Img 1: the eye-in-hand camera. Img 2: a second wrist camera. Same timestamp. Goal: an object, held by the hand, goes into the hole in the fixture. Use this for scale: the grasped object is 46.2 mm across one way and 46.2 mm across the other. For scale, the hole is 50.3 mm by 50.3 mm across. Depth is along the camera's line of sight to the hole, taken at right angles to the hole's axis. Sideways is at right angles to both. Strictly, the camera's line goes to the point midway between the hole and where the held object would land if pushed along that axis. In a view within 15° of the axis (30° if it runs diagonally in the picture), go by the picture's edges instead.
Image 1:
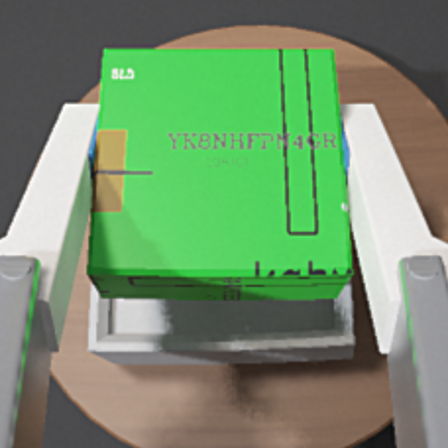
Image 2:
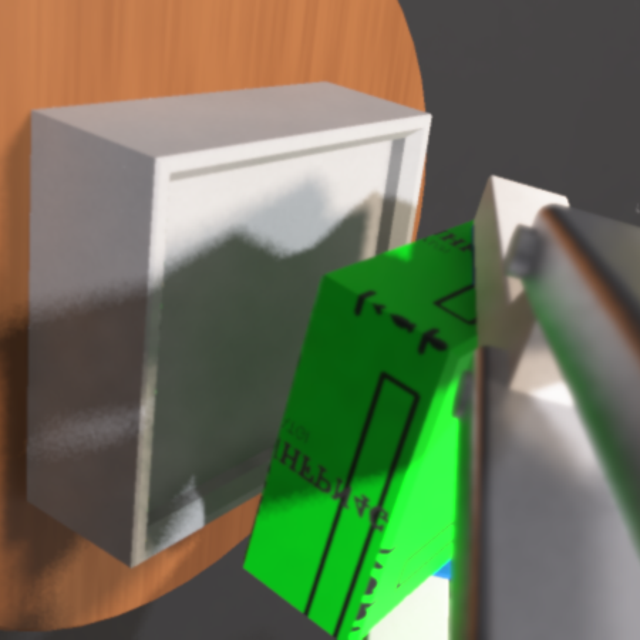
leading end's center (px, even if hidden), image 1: (219, 193)
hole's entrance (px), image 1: (217, 223)
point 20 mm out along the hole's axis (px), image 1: (202, 192)
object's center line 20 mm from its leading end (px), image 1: (219, 152)
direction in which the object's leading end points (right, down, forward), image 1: [0.00, 0.52, 0.86]
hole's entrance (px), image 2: (296, 322)
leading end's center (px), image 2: (379, 372)
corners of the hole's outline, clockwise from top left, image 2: (181, 186), (415, 140), (372, 413), (156, 533)
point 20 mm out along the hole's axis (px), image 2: (404, 371)
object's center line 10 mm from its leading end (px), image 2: (435, 407)
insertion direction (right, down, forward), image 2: [-0.84, -0.33, 0.43]
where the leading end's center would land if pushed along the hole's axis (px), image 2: (300, 336)
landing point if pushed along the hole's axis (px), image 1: (229, 216)
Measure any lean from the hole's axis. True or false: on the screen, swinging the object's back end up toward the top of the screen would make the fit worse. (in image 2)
False
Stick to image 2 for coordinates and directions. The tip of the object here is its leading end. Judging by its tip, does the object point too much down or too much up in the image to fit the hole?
up
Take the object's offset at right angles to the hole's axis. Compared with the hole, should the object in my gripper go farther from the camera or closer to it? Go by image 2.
It should go closer to the camera.
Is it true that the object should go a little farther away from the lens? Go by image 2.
No
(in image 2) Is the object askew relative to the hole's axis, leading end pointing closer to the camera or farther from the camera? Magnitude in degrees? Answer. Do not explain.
closer, 5 degrees
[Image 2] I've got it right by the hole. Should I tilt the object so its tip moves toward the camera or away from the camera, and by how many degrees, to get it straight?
Tip away from the camera, 5°
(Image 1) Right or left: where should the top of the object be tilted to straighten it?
left
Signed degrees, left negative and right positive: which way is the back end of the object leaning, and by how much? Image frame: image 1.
+8°
